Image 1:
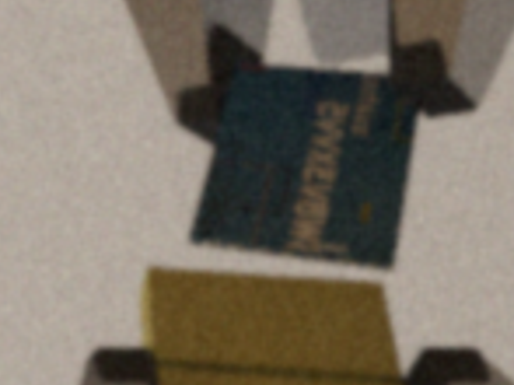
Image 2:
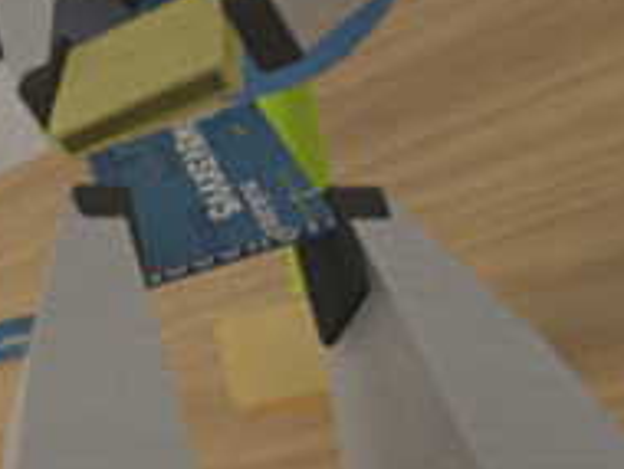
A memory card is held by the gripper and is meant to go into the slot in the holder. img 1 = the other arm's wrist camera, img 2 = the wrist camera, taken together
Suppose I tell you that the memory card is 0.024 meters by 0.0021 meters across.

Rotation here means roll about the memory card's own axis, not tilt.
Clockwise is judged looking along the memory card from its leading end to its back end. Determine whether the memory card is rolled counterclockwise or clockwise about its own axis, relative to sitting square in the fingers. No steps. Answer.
clockwise
